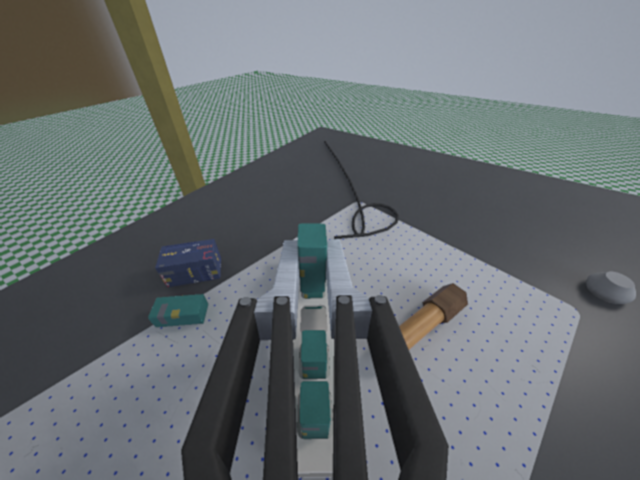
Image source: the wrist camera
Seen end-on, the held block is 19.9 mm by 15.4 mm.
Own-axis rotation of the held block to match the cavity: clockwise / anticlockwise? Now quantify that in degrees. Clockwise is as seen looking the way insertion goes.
0°

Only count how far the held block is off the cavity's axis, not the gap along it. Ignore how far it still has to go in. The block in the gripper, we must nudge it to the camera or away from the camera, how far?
To the camera, 2 mm.

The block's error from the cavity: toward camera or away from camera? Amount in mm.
Away from camera, 2 mm.
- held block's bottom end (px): (312, 280)
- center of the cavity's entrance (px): (313, 318)
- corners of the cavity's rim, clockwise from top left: (300, 305), (326, 304), (327, 333), (299, 334)
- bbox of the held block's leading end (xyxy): [300, 268, 325, 293]
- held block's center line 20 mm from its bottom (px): (312, 257)
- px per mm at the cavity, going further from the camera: 1.2
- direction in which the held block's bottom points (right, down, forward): [0.00, 0.74, 0.67]
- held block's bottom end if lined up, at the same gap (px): (313, 282)
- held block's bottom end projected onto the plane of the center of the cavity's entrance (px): (313, 316)
